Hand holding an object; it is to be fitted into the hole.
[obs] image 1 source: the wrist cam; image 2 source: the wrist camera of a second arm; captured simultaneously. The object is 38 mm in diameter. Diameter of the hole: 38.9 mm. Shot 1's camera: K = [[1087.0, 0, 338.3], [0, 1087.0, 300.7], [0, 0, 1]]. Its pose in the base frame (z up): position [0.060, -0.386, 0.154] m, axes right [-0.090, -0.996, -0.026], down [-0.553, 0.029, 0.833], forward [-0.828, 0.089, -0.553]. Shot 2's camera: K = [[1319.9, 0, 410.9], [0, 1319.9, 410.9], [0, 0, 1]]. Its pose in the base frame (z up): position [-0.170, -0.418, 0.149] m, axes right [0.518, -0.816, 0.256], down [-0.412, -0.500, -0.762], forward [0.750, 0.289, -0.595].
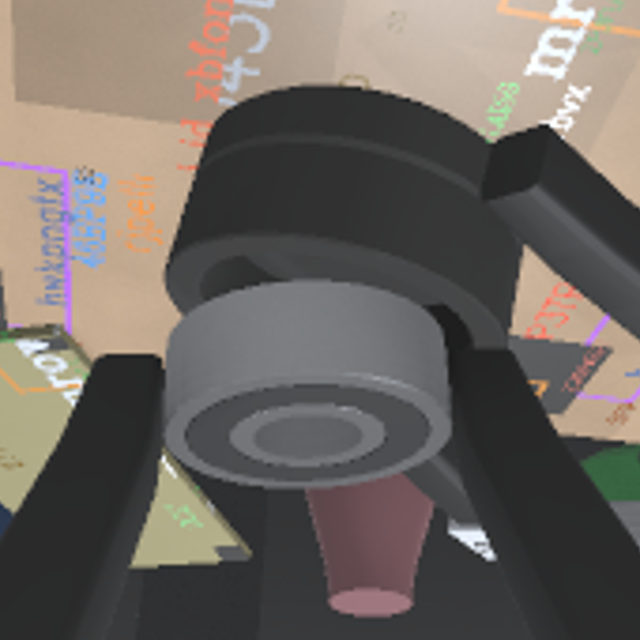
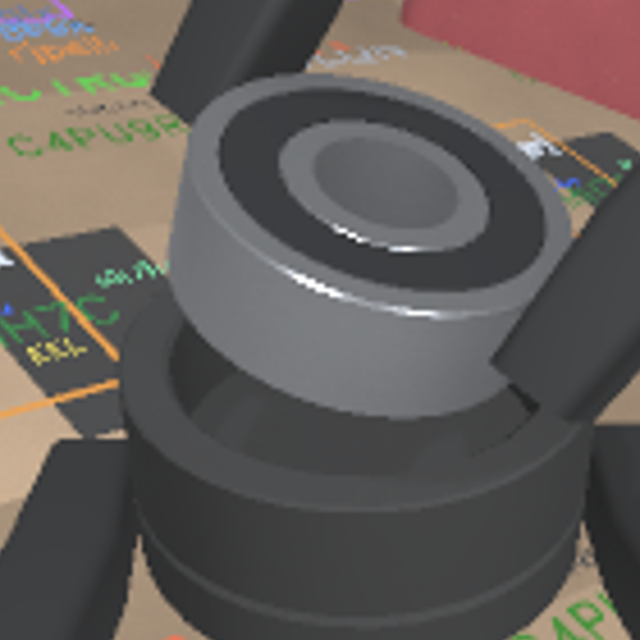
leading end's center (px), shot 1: [306, 352]
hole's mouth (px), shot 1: [332, 324]
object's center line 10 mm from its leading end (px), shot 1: [307, 419]
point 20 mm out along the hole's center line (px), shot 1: [300, 458]
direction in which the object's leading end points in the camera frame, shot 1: [-0.04, -0.86, 0.50]
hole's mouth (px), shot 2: [360, 347]
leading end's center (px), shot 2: [354, 284]
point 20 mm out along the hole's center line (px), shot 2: [360, 171]
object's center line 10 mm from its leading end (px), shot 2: [379, 204]
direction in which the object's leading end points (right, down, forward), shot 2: [-0.27, 0.70, 0.66]
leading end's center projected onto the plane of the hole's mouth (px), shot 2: [354, 330]
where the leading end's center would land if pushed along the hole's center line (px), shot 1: [315, 315]

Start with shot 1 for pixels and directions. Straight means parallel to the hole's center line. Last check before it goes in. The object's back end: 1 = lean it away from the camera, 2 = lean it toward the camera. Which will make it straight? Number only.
1

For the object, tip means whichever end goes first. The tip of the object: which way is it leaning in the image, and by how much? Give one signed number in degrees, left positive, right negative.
14°

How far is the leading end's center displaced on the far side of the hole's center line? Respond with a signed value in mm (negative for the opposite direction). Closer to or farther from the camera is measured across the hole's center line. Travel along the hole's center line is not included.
-1.7
